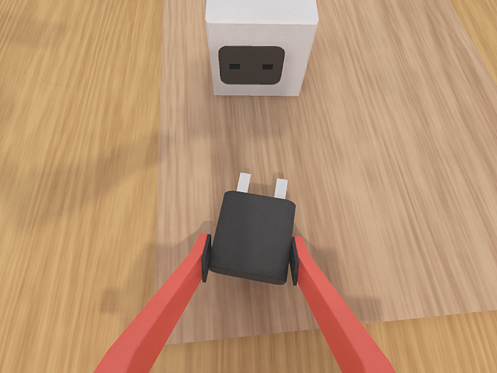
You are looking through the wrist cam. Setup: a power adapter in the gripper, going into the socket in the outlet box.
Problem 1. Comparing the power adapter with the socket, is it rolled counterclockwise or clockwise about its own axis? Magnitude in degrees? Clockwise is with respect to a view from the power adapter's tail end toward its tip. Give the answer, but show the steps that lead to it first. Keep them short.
Across its tip, its midline runs from (240, 173) to (287, 180)
Matched to the socket, that would run from (240, 173) to (287, 181)
So it's rolled about 1° counterclockwise
So: 1° counterclockwise
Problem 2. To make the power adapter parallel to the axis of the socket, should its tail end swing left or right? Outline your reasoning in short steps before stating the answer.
Tip at (263, 177)
50 mm back along its center line: (249, 260)
If it were straight, that would be at (266, 262)
The difference has a component of 17.3 px left
At about 1.89 px/mm, that's 17.3 / 1.89 = 9.2 mm
Its tail end leans asin(9.2 / 50) = 11° that way, so its tip points right
So: Right
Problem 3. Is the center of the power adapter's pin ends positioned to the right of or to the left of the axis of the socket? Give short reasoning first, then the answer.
Tip at (263, 177), socket at (251, 66)
Gap along the axis ≈ 75.6 mm
Pushed straight in, it lands at (261, 79)
Its miss has a component of 9.8 px right
Scale that way ≈ 1.46 px/mm
Offset = 9.8 / 1.46 = 6.7 mm
So: Right
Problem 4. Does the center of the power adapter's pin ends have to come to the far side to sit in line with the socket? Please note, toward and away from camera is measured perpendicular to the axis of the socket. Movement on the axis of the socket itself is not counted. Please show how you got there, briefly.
Tip at (263, 177), socket at (251, 66)
Gap along the axis ≈ 75.6 mm
Pushed straight in, it lands at (261, 79)
Its miss has a component of 12.9 px to the far side
Scale that way ≈ 1.09 px/mm
Offset = 12.9 / 1.09 = 11.8 mm
So: No
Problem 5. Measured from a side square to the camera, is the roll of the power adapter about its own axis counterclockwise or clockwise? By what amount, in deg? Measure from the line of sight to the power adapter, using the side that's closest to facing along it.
2° counterclockwise
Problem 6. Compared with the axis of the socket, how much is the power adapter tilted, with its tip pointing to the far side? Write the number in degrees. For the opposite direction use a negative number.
+1
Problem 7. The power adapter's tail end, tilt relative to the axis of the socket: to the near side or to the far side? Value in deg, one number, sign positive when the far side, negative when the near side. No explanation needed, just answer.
-1
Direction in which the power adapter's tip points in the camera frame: [0.18, -0.89, 0.42]
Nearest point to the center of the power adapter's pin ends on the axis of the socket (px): (252, 168)
